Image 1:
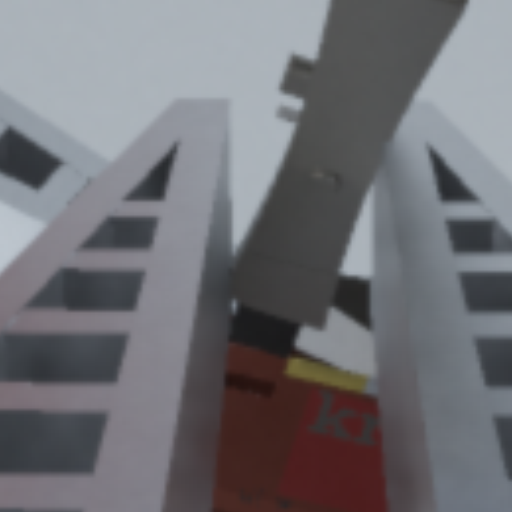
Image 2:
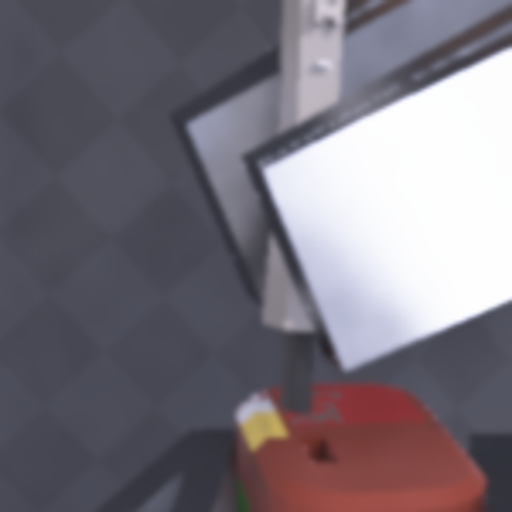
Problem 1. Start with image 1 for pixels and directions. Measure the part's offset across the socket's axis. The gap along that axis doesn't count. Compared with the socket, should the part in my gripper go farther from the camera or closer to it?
It should go closer to the camera.

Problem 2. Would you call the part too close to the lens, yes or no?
No

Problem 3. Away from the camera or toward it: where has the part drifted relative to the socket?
Away from it

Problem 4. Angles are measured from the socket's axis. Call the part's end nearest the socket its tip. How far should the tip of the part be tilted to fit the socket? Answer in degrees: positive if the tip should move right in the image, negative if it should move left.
+10.5°

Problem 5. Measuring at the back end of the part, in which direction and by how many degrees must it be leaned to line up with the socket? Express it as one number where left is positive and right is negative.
+10.5°

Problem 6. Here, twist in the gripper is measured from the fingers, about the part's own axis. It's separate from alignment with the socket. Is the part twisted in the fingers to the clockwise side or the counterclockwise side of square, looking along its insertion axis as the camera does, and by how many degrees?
the clockwise side, 12.4 degrees

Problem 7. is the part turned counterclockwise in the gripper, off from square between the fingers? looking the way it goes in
no

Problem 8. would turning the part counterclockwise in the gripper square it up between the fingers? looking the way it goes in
yes

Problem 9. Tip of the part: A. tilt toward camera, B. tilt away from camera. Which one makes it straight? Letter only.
A

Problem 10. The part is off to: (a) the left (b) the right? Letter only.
b
